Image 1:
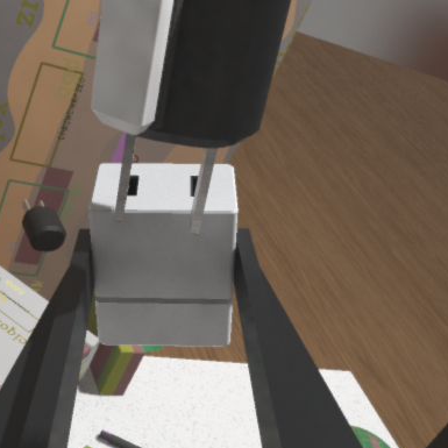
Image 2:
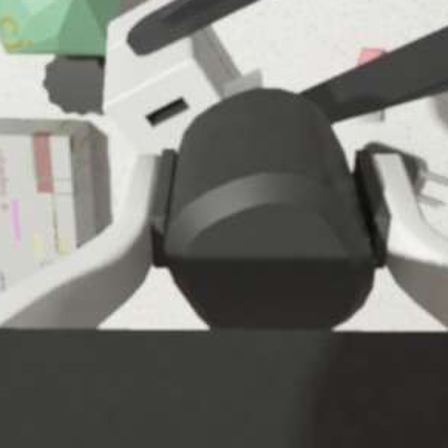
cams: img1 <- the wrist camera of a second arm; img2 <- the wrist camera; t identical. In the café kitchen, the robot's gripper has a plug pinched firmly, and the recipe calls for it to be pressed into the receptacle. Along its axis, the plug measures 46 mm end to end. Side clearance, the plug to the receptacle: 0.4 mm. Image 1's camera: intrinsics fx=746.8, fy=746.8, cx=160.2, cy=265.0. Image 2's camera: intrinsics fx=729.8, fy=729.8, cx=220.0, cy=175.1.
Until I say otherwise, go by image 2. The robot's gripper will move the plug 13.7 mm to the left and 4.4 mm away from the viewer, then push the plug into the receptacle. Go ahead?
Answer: No. Tilt the plug's tail end 5.1 degrees to the right and 8.1 degrees away from the viewer, pivoting on its tip. Then make that move, and slide it straight in.
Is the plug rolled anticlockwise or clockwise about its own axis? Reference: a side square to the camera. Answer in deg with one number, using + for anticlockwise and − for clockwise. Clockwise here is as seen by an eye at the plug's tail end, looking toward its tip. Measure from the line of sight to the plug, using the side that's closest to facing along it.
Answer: 23.0
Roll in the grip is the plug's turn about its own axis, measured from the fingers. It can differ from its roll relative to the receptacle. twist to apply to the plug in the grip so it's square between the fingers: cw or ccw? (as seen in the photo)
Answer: cw
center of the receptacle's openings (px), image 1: (164, 185)
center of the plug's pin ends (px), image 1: (157, 219)
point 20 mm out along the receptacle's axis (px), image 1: (163, 81)
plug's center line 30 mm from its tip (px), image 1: (188, 43)
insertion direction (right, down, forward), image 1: [0.01, 0.82, 0.57]
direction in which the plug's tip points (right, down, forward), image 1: [-0.16, 0.83, 0.54]
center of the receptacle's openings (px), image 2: (185, 137)
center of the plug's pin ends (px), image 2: (260, 108)
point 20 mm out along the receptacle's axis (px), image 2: (192, 211)
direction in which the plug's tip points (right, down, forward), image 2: [0.02, -0.52, 0.86]
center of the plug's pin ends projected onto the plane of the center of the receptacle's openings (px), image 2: (259, 104)
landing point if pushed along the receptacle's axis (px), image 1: (157, 226)
